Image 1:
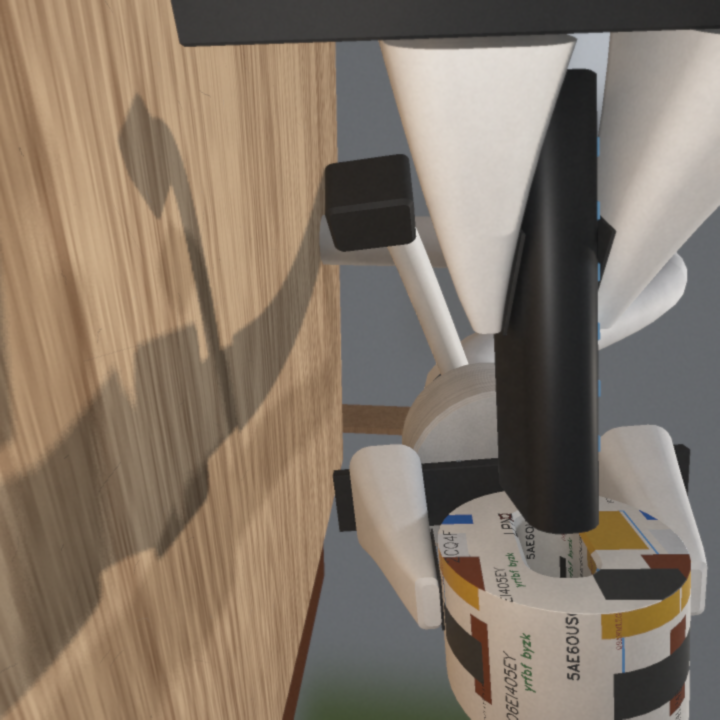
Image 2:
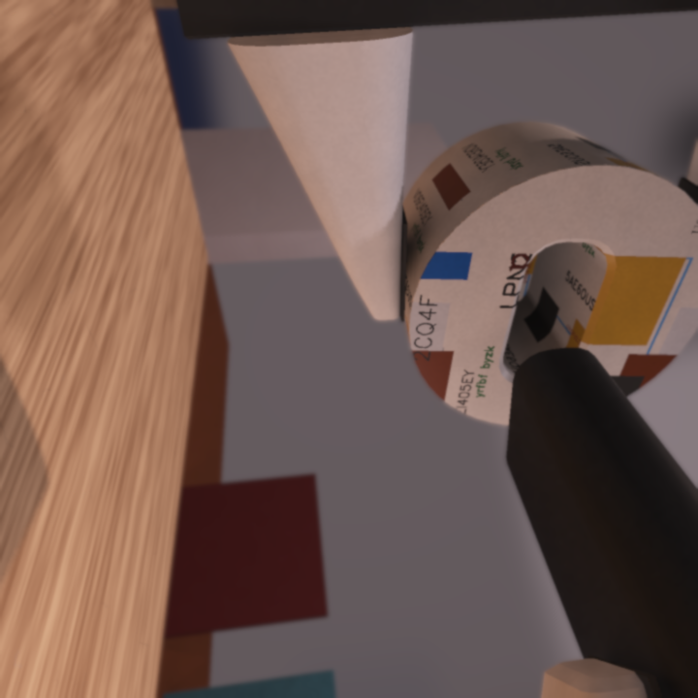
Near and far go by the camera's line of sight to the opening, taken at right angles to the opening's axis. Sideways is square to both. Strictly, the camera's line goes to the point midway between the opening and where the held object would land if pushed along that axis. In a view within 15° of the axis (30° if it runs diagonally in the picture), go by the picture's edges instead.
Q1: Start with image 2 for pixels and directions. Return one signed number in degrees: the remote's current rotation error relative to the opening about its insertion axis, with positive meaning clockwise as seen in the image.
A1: -9
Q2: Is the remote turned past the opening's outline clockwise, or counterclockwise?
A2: counterclockwise
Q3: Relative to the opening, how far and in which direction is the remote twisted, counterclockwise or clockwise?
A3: It's twisted 9° counterclockwise.
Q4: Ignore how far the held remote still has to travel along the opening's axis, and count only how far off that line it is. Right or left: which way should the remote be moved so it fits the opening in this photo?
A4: right
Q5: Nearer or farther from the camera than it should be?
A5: farther
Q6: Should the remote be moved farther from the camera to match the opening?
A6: No
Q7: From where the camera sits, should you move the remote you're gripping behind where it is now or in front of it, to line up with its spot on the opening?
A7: In front
